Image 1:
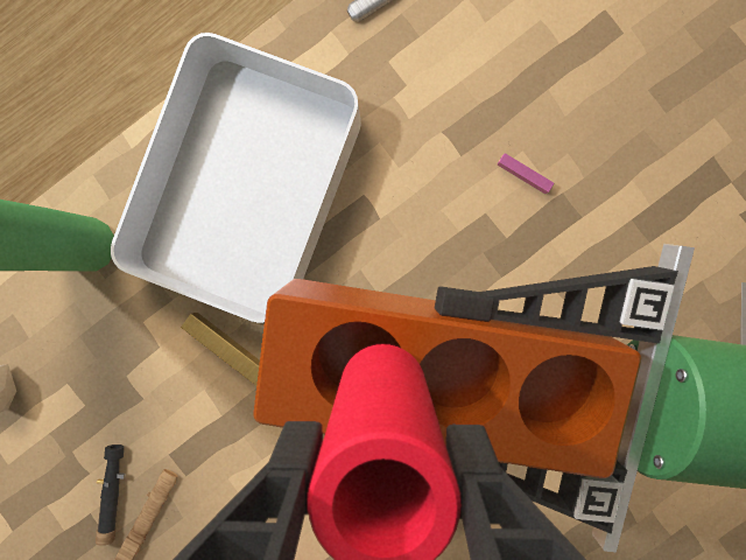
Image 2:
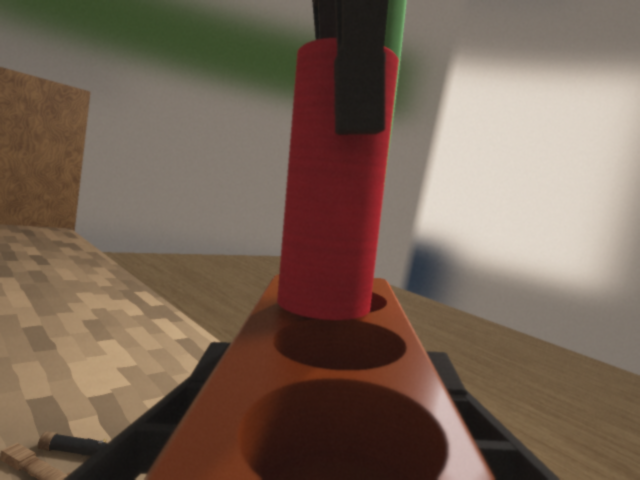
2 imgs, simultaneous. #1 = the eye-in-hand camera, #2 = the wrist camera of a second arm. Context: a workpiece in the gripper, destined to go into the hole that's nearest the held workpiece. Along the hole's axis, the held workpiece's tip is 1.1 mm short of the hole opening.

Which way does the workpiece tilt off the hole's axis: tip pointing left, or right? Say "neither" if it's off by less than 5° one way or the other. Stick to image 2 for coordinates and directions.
neither
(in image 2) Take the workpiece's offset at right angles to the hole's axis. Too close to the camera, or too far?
Too close.
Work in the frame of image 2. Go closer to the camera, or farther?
Farther.
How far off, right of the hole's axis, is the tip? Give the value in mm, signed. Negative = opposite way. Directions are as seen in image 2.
-4.8
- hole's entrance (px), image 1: (358, 367)
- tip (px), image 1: (383, 386)
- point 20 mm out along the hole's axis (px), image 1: (354, 389)
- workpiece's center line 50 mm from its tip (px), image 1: (383, 448)
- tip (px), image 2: (323, 303)
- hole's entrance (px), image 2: (337, 298)
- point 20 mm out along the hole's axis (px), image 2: (340, 241)
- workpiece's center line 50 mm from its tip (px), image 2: (339, 146)
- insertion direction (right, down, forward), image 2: [-0.03, 0.99, 0.14]
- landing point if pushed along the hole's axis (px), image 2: (323, 306)
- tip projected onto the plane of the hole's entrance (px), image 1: (383, 384)
